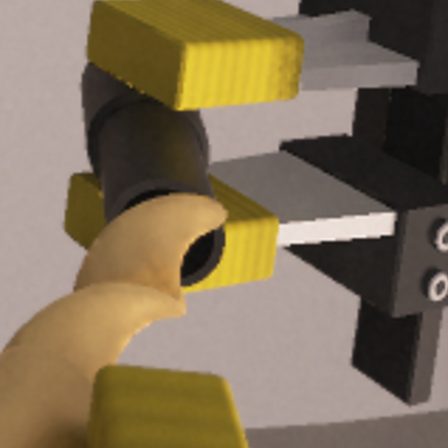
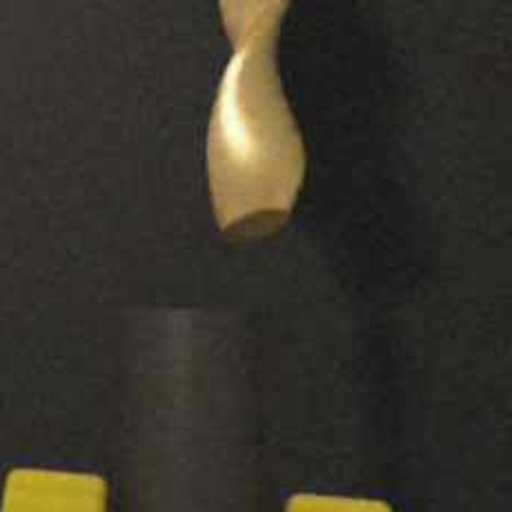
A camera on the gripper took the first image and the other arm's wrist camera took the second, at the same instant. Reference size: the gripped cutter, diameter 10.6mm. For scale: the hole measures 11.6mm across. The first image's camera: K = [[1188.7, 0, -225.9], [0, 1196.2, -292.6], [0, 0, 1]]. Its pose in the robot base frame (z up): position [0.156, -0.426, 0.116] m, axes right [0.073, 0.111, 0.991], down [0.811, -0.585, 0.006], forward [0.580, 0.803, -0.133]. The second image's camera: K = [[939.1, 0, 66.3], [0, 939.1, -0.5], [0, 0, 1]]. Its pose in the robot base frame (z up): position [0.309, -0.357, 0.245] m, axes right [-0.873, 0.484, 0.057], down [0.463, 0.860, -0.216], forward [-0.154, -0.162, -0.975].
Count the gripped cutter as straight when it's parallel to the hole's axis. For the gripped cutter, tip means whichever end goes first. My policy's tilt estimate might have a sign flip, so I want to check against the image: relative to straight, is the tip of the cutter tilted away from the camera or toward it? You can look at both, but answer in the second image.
The tip is tilted toward the camera.
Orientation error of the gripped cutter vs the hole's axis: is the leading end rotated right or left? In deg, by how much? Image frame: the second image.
left, 2 degrees
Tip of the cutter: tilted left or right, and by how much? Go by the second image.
Left by 2°
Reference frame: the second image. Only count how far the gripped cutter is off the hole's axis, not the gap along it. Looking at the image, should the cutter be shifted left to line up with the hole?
Yes
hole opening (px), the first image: (165, 234)
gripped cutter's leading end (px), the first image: (181, 215)
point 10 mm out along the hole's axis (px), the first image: (174, 278)
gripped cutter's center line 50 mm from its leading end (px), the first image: (43, 413)
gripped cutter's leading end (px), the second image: (254, 225)
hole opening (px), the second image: (189, 308)
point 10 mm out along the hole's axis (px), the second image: (188, 209)
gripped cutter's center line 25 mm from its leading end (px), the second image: (256, 31)
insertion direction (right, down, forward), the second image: [-0.04, 0.95, -0.30]
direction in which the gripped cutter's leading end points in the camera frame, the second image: [-0.13, 0.80, -0.59]
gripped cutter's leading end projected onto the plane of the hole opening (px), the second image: (256, 311)
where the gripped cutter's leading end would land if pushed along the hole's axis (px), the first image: (173, 181)
